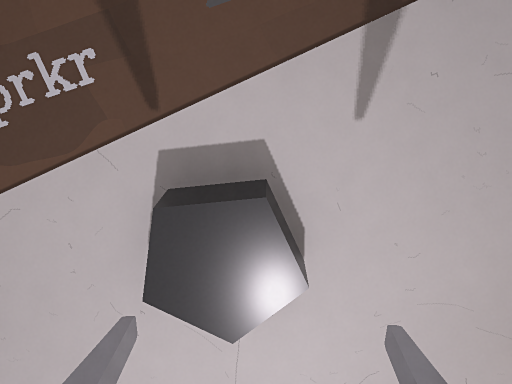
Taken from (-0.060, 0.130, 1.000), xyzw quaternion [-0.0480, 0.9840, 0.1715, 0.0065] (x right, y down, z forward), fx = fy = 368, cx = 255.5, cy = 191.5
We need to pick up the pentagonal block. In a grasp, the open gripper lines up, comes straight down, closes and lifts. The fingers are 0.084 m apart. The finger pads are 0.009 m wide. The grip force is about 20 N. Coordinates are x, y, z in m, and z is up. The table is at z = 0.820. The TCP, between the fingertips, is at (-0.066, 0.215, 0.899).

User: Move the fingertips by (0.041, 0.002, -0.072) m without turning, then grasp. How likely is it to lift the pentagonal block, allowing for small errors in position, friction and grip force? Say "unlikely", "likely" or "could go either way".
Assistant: unlikely

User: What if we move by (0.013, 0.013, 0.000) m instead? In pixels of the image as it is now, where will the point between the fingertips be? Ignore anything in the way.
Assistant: (220, 356)

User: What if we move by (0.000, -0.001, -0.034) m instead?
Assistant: (262, 272)

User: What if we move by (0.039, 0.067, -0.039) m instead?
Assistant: (170, 377)

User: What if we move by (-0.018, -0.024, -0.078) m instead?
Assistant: (303, 190)
